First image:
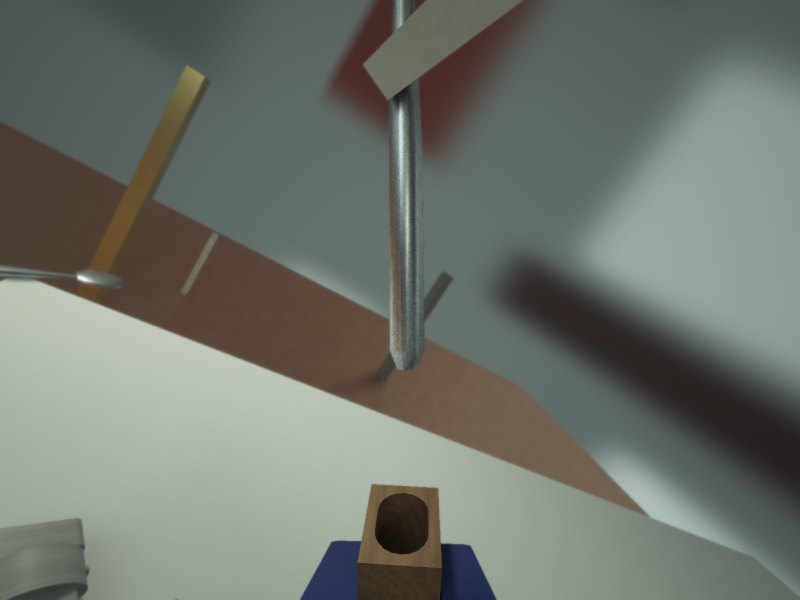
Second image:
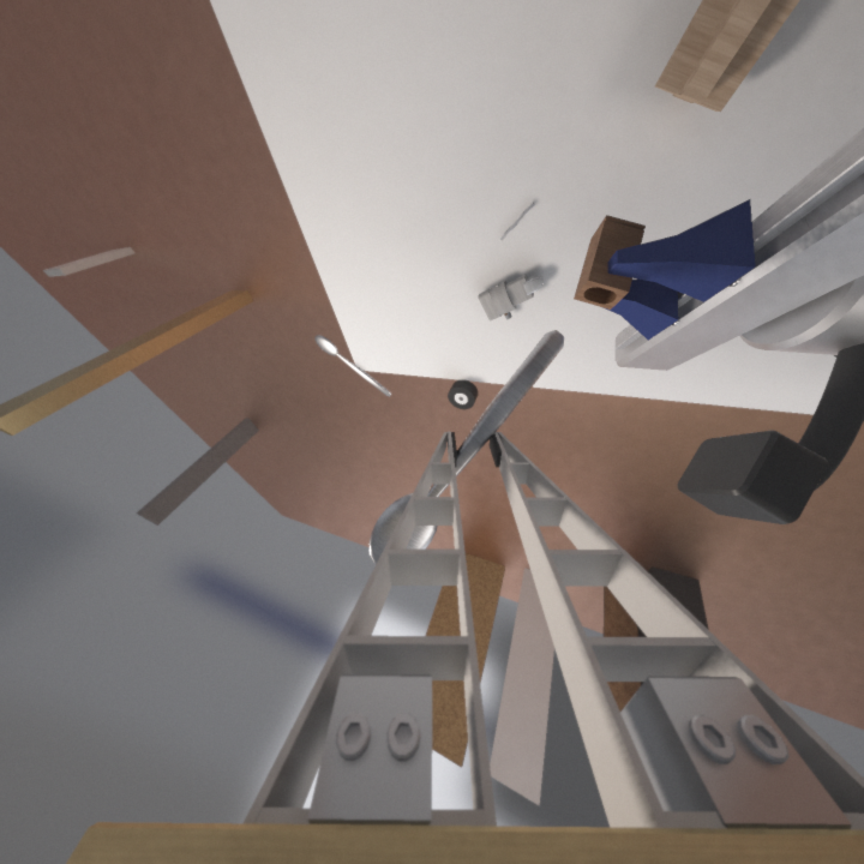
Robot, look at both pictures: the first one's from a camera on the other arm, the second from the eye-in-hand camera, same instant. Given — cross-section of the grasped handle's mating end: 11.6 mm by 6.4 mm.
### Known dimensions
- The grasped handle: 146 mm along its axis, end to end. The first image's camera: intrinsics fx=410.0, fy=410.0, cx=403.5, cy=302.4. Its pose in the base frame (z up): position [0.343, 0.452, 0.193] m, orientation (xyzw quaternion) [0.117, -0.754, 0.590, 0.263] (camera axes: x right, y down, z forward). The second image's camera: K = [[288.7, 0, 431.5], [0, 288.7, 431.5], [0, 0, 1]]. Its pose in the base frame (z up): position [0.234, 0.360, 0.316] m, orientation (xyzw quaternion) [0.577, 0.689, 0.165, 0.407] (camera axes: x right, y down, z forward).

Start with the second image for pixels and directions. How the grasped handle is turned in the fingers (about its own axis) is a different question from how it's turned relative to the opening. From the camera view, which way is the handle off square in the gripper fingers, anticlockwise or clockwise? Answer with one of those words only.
clockwise
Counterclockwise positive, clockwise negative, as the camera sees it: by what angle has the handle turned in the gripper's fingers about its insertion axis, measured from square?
-9°
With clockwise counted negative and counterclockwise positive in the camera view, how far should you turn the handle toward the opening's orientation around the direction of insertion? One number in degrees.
+12°
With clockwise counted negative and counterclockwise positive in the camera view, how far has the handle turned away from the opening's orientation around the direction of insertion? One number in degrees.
-12°
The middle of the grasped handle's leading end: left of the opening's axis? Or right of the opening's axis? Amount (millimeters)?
13.9 mm left
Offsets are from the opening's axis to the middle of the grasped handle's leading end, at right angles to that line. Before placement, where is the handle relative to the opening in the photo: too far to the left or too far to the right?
It's too far to the left.
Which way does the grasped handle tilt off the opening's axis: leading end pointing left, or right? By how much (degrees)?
20 degrees right
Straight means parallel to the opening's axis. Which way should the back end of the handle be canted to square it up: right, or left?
It should be canted right.
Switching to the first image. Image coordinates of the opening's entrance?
(402, 521)
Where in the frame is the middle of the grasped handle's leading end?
(408, 368)
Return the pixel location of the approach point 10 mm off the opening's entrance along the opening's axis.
(403, 479)
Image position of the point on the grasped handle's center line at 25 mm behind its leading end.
(407, 256)
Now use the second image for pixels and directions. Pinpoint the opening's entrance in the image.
(599, 295)
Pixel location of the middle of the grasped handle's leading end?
(558, 334)
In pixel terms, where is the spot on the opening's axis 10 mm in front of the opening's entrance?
(595, 312)
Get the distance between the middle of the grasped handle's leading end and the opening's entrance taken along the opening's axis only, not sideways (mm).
27.4
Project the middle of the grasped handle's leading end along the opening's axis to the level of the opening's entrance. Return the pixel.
(572, 288)
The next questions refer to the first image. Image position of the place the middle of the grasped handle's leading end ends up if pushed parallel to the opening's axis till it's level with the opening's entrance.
(404, 473)
